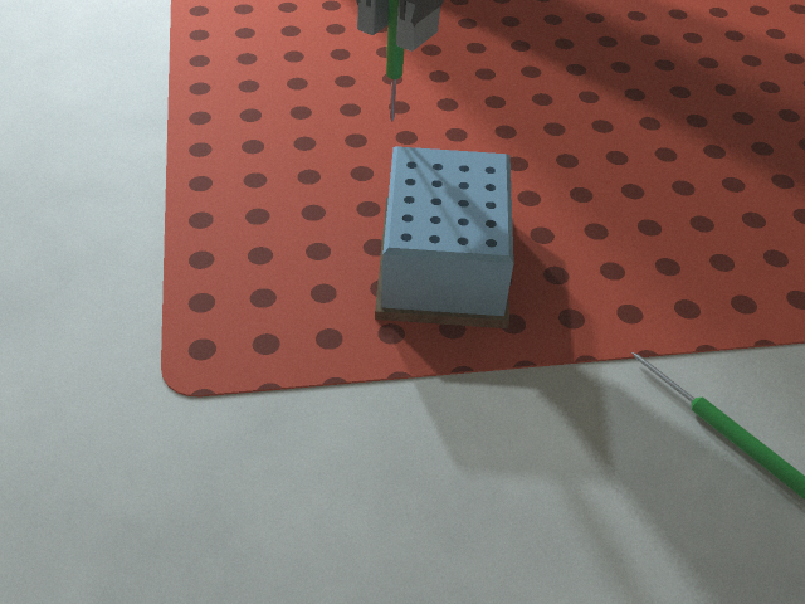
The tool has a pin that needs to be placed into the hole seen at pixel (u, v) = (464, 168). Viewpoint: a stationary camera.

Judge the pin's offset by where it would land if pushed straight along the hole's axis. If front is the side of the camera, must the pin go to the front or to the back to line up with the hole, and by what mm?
To the front, 22.3 mm.

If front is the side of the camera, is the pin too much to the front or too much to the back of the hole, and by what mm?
Too much to the back, 22.3 mm.

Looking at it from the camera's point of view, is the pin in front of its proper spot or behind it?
behind

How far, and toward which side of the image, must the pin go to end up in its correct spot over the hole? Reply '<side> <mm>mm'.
right 31.3mm

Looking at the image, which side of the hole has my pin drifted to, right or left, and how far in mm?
Left, 31.3 mm

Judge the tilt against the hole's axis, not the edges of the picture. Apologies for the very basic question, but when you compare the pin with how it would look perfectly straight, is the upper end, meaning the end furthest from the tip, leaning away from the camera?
No
